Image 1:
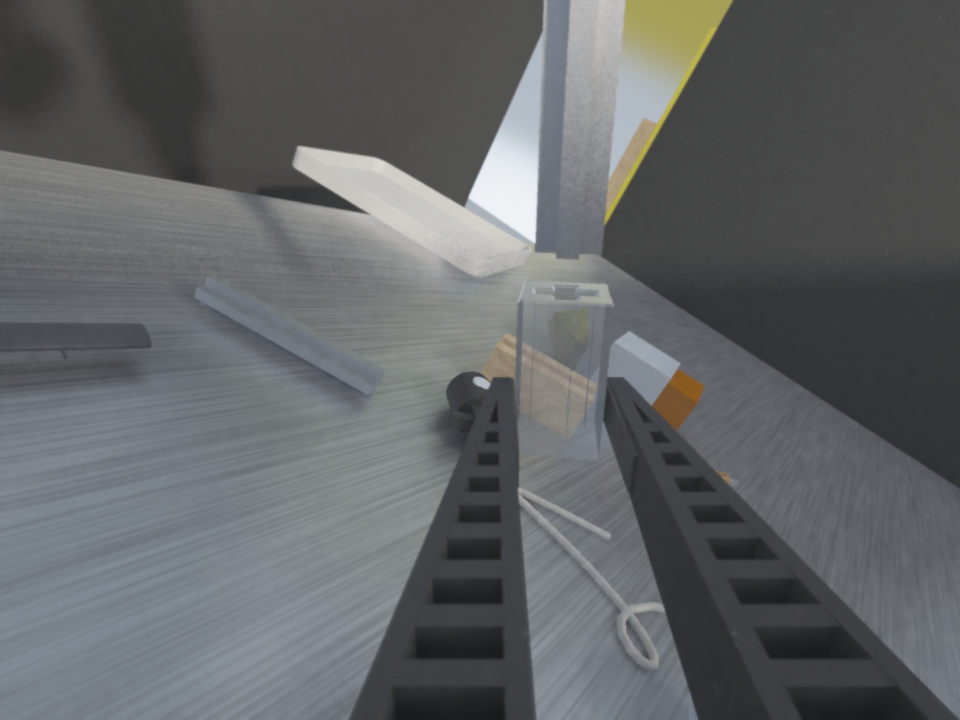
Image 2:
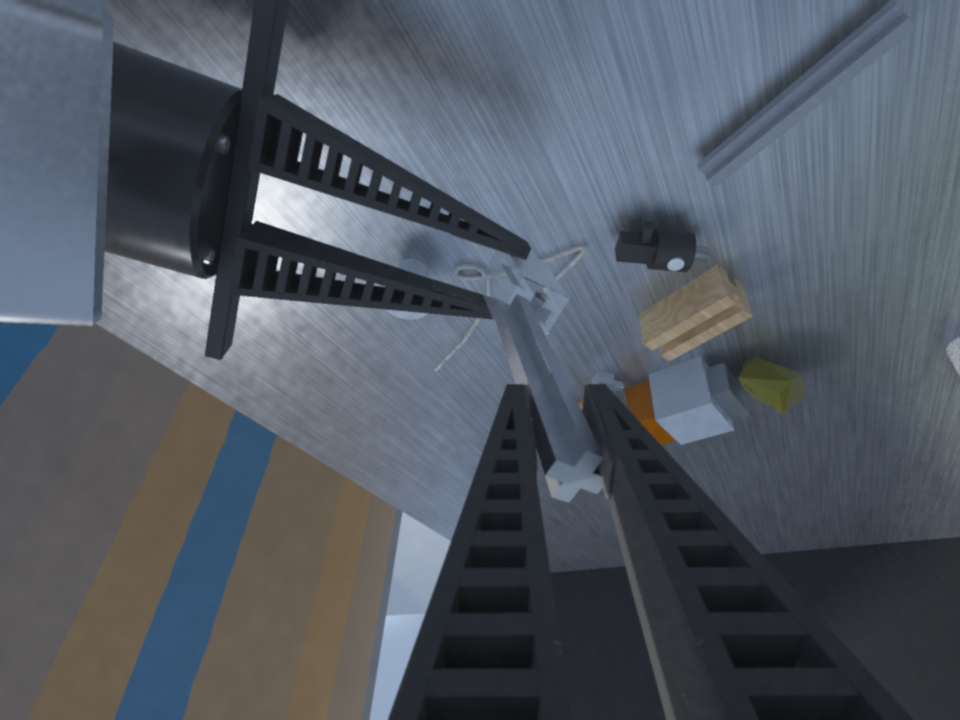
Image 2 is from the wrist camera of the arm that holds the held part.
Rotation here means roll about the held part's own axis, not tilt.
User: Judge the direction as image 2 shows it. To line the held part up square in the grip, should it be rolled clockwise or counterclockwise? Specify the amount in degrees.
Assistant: Counterclockwise, 29°

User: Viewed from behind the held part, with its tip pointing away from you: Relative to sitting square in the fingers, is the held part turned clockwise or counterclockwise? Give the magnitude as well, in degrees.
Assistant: Clockwise, 29°
